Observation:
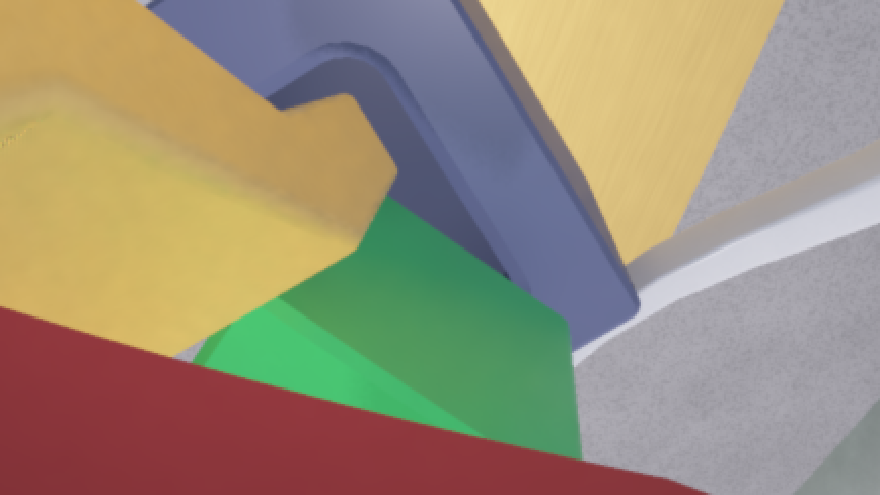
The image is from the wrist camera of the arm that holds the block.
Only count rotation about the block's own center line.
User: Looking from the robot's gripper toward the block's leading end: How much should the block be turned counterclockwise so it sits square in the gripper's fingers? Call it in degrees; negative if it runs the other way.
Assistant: -23.3

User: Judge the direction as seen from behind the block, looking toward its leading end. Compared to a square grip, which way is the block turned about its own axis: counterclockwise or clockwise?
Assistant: counterclockwise
